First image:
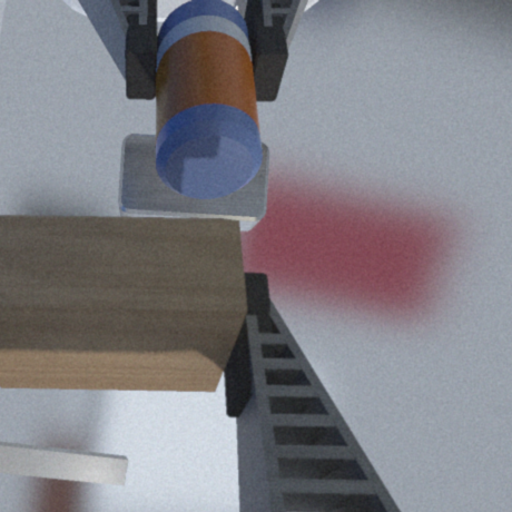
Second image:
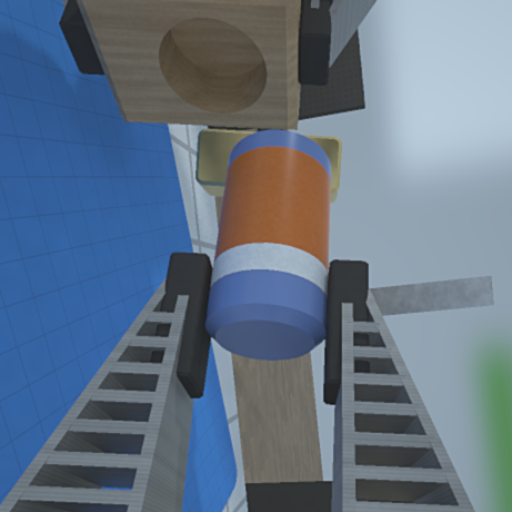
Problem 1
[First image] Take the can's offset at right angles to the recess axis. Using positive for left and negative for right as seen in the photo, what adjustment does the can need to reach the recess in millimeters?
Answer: +16.4 mm
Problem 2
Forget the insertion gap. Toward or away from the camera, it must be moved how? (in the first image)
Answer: Away from the camera
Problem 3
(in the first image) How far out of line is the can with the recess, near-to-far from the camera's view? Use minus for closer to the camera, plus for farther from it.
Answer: -4.5 mm
